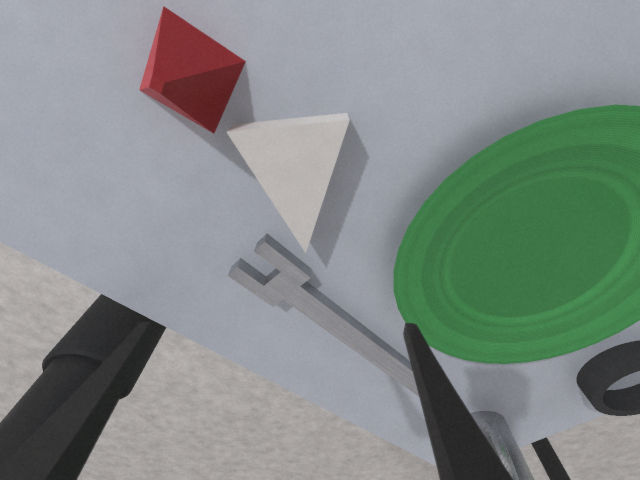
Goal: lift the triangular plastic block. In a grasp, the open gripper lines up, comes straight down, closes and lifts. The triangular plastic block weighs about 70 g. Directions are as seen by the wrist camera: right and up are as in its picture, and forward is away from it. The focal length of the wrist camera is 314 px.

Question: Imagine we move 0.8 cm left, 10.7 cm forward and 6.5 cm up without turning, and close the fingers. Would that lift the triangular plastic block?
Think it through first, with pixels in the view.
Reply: Open fingertips: (230, 179) and (346, 179)
Their height above the table: 2.9 cm
Way in: clear.
Between the pads: nothing. They close 0.8 cm short of it.
Answer: No.

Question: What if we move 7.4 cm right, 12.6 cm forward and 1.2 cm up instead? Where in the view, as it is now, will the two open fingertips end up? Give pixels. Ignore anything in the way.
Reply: (355, 260) and (461, 260)

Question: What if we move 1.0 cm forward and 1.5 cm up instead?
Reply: (169, 271) and (396, 272)
